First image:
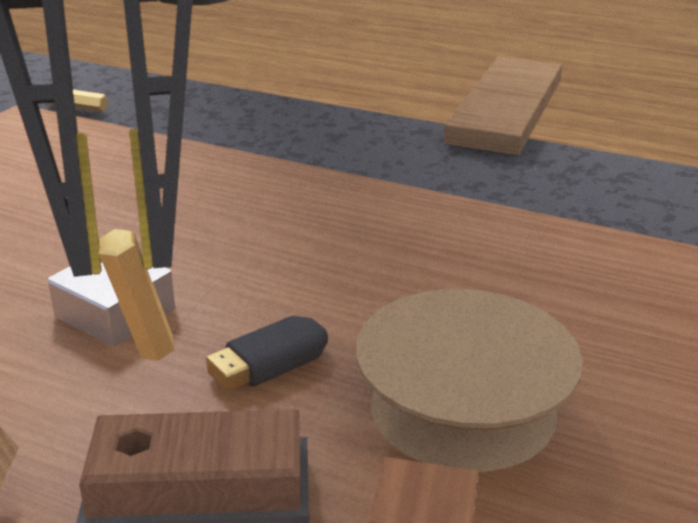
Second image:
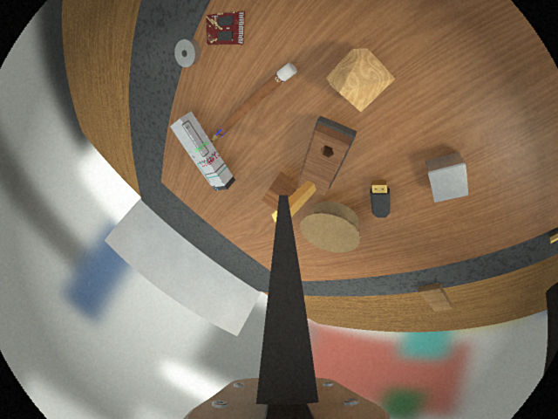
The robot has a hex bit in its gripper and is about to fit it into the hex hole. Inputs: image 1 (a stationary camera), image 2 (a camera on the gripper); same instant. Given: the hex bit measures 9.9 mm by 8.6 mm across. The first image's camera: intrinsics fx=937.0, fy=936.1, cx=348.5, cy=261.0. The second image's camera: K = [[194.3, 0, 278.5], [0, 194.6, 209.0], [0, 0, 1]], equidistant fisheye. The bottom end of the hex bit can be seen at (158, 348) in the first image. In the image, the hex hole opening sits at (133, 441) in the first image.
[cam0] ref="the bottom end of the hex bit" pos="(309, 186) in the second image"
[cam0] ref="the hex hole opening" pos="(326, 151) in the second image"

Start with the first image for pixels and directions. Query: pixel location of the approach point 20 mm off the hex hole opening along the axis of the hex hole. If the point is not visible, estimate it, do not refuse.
(124, 384)

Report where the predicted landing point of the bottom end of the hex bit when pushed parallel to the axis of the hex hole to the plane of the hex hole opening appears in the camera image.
(169, 441)

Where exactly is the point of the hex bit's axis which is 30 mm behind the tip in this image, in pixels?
(124, 264)

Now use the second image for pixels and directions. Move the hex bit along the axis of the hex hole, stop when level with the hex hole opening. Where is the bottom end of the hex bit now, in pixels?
(322, 161)

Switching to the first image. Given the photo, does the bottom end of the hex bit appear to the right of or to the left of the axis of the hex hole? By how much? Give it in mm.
Right, 9.6 mm

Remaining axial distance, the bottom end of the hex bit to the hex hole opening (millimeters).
31.6 mm

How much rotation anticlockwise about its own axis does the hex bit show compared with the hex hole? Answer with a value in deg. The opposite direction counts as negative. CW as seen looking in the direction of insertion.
9

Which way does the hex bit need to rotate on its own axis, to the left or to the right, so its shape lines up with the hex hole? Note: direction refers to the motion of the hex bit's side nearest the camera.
Left

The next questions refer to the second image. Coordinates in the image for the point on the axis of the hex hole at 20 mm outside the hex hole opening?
(319, 166)

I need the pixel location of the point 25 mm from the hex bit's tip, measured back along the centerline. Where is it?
(290, 206)

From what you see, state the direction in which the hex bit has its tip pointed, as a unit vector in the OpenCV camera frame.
[0.56, -0.53, 0.64]

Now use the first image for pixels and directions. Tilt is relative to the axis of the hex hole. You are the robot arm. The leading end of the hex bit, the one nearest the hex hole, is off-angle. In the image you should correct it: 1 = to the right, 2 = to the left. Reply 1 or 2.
2

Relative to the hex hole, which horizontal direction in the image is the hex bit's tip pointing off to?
Right

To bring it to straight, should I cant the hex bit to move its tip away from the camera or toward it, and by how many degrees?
Tip toward the camera, 9°

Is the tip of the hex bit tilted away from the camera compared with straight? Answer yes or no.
yes

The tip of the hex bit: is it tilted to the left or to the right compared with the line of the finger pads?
Right
